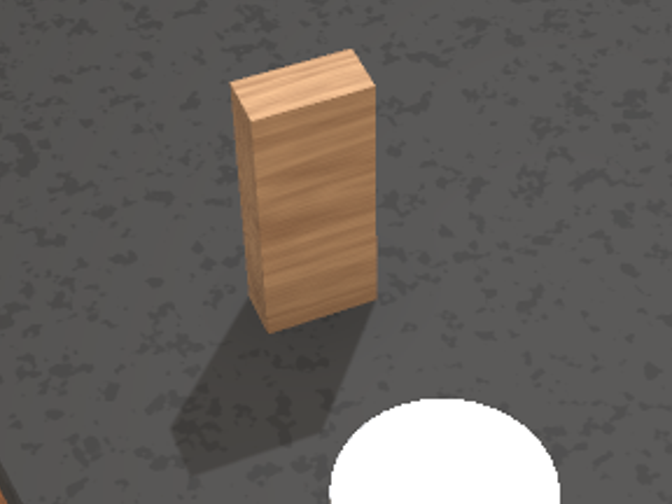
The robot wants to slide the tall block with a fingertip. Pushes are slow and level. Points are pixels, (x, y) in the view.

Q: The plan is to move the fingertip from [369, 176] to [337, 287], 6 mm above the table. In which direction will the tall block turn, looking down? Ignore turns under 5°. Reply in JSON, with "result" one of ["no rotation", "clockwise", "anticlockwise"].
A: {"result": "clockwise"}
